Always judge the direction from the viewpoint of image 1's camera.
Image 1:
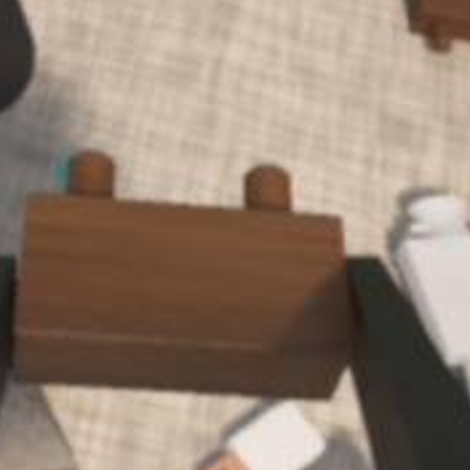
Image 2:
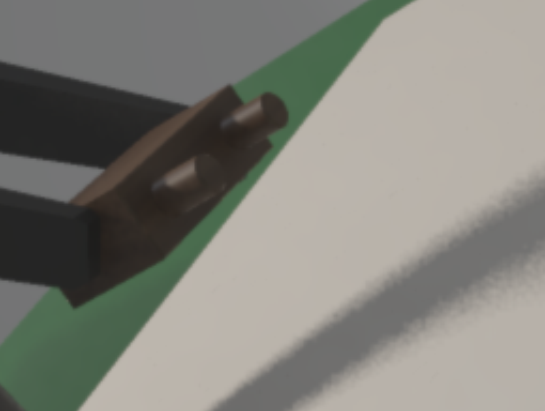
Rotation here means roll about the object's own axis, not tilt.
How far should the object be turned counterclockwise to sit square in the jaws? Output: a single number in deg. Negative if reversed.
7.5

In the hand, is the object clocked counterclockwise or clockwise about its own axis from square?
Clockwise
